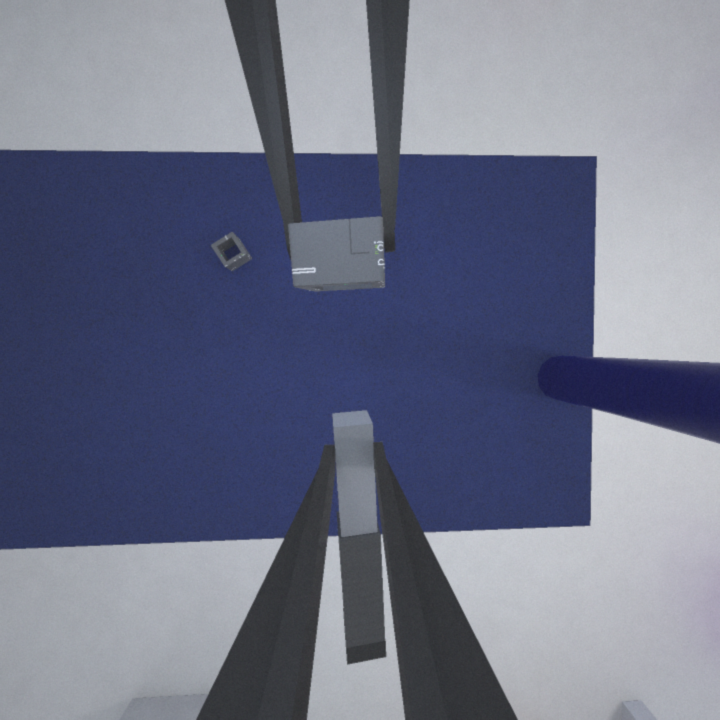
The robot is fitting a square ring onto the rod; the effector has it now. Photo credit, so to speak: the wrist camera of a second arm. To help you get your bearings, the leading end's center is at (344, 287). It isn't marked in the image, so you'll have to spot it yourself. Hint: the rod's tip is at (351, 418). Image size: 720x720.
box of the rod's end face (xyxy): [332, 410, 372, 427]
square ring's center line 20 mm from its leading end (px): (341, 233)
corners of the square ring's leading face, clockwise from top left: (292, 286), (385, 281), (385, 287), (314, 291)
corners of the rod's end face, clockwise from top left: (332, 413), (366, 410), (372, 423), (333, 427)
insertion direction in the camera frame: [0.05, 0.98, 0.18]
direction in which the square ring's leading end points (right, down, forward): [0.05, 0.98, 0.18]
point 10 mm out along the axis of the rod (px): (350, 396)
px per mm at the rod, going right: 2.3
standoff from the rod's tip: 56 mm
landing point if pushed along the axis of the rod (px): (352, 420)
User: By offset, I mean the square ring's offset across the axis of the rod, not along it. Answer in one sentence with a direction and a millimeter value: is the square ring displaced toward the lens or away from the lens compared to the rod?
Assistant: It is displaced 3 mm toward the lens.
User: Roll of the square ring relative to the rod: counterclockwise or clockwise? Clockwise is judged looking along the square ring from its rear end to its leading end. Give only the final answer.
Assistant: clockwise
